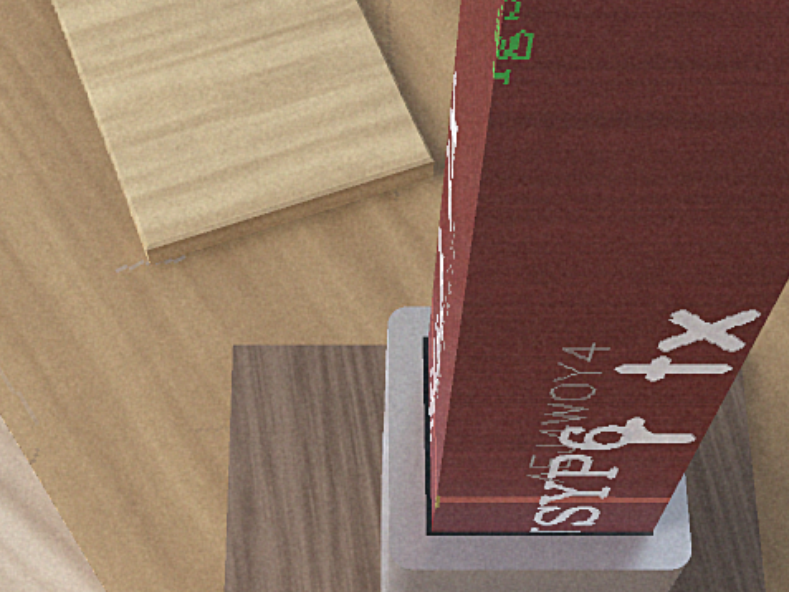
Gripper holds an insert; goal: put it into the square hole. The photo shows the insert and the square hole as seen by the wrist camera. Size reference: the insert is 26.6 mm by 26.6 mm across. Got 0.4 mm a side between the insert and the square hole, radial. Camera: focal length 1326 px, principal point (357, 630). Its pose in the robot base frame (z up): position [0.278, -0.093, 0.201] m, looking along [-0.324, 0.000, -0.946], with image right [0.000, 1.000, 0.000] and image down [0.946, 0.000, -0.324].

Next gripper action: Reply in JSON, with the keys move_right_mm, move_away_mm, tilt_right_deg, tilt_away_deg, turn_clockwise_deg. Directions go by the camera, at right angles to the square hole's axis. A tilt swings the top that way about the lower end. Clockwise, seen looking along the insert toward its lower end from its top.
{"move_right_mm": -0.3, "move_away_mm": -0.1, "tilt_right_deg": 0, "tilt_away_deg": 0, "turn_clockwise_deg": 0}
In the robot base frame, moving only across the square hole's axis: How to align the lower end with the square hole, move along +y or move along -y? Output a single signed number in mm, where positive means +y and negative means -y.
-0.3
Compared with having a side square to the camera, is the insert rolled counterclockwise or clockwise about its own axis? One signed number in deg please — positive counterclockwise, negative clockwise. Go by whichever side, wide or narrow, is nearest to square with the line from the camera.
16
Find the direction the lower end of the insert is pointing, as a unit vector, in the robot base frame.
[0.00, 0.00, -1.00]
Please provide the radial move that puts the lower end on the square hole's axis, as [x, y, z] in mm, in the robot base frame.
[0.0, -0.3, 0.0]
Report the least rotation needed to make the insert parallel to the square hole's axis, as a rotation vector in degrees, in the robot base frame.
[0, 0, 0]
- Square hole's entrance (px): (534, 433)
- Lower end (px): (537, 432)
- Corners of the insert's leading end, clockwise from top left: (428, 338), (637, 338), (652, 531), (431, 531)
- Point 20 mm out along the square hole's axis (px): (558, 348)
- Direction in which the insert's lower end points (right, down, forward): [0.00, 0.32, 0.95]
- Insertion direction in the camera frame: [0.00, 0.32, 0.95]
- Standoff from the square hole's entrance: 0.2 mm
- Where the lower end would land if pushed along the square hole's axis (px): (537, 433)
